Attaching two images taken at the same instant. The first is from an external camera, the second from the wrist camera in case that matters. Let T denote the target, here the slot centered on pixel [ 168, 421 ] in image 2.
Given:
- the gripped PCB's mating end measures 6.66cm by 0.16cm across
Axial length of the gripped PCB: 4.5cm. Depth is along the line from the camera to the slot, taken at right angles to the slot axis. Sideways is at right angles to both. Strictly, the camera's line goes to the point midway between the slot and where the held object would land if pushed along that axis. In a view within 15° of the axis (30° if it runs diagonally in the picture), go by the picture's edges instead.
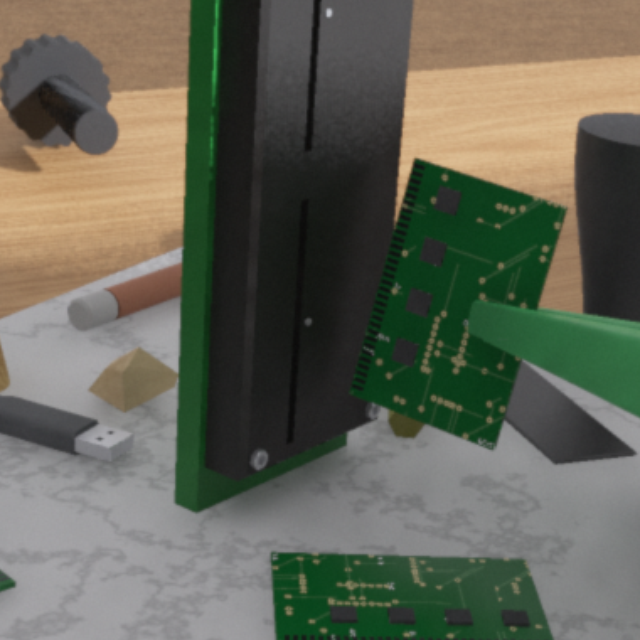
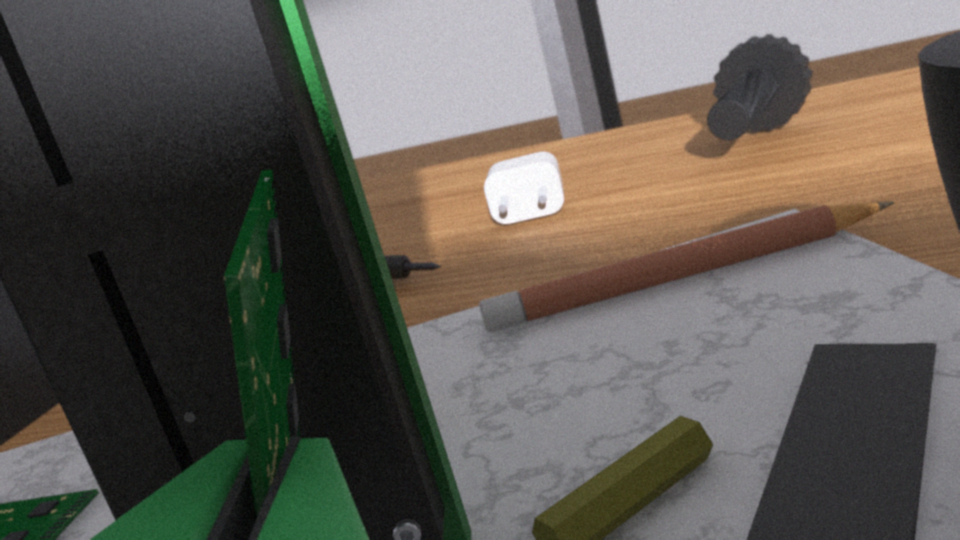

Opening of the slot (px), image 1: (297, 325)
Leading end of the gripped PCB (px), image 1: (382, 277)
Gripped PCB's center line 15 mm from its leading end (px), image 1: (429, 294)
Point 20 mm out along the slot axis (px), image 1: (357, 346)
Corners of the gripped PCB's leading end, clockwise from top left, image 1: (412, 161), (415, 161), (352, 389), (349, 389)
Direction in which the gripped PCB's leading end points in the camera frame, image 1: [-0.86, -0.35, 0.38]
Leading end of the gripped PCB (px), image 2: (287, 358)
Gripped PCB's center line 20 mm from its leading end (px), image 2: (279, 419)
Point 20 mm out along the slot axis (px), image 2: (126, 482)
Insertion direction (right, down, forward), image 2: [-0.01, -0.32, 0.95]
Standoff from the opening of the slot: 6.0 mm
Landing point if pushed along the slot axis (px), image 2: (294, 344)
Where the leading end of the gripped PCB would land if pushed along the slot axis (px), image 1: (364, 271)
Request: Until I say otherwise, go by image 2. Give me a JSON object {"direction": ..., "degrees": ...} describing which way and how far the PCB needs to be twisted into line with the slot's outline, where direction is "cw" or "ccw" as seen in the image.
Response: {"direction": "ccw", "degrees": 13.8}
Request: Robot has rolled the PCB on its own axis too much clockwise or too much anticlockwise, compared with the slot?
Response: clockwise
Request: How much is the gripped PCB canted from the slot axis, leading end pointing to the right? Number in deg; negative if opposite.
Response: -8.2
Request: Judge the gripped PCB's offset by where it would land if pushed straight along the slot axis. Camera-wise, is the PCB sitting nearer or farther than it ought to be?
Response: nearer
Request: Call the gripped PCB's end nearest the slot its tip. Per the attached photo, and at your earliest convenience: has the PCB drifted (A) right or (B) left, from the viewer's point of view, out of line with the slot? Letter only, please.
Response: A
